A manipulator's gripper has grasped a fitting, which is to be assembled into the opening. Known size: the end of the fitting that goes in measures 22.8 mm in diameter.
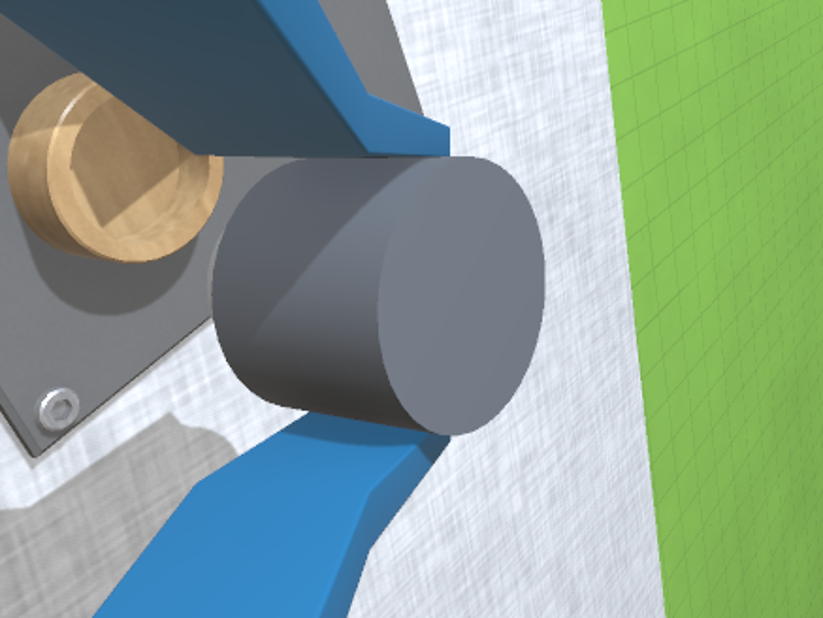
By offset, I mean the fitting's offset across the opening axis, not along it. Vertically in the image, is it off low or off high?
Low
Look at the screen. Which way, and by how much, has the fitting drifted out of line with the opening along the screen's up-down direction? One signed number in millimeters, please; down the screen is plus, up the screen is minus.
+14 mm
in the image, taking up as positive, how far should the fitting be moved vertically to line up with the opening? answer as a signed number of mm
+14 mm
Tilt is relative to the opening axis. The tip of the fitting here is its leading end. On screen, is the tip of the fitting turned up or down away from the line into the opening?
down
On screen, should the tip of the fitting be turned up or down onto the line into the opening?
up
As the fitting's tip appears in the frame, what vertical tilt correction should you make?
Tip tilted up
